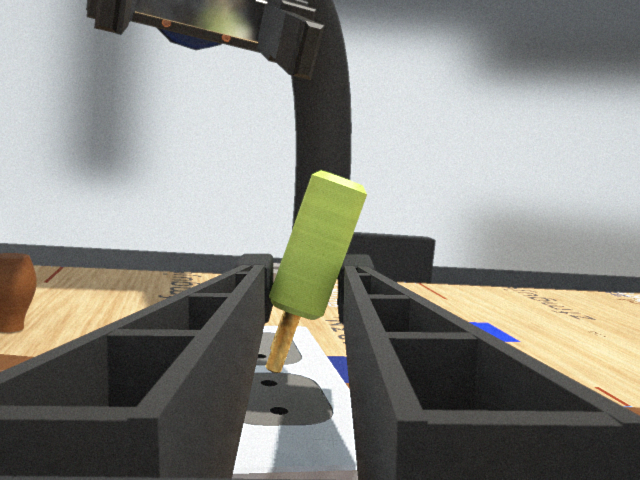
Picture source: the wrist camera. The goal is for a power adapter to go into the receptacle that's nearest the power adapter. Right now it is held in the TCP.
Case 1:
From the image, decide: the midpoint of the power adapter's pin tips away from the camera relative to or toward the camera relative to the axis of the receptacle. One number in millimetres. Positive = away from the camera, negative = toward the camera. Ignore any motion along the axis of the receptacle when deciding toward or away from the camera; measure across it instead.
3.8

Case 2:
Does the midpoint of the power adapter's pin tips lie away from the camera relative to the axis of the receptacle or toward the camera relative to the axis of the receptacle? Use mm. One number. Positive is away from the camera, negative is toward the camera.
3.8

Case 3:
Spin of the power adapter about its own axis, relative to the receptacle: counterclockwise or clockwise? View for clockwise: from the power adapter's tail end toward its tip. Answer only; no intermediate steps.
clockwise

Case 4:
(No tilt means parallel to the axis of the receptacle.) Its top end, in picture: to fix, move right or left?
left

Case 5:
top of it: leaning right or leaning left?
right

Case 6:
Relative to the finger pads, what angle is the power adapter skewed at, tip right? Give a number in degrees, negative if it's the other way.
-19.0

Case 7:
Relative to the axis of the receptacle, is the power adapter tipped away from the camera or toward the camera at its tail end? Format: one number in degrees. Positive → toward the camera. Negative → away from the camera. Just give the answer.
-3.2

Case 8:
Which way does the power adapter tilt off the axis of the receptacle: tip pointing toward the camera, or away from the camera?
toward

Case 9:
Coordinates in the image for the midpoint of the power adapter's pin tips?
(274, 360)

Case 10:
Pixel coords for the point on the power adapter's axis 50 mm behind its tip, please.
(335, 189)

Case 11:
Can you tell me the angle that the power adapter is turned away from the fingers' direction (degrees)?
96.4°

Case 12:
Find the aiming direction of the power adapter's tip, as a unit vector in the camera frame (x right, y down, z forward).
[-0.34, 0.94, 0.06]

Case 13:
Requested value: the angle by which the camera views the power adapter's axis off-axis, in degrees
74.7°

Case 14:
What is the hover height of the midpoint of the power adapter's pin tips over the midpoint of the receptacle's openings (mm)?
8.7 mm

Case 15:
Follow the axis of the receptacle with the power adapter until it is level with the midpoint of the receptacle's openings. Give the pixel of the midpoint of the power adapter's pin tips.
(272, 390)

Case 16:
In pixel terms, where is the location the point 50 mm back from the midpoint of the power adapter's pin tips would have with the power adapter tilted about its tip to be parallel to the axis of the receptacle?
(289, 179)
